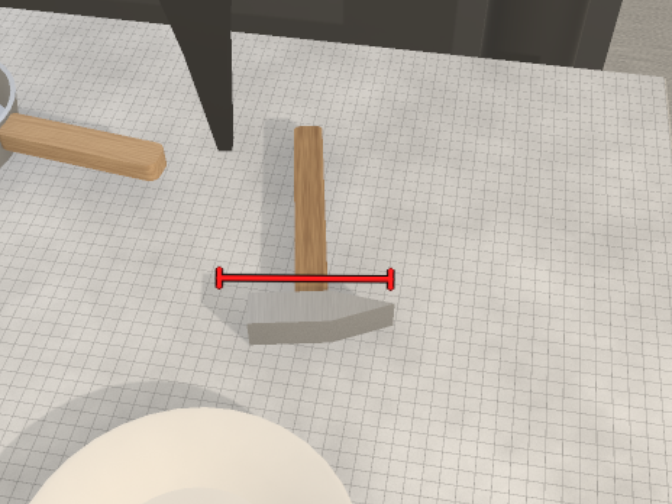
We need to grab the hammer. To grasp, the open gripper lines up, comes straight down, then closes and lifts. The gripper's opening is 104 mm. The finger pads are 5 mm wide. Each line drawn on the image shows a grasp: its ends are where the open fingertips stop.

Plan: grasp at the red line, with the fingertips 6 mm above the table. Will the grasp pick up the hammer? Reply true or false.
true
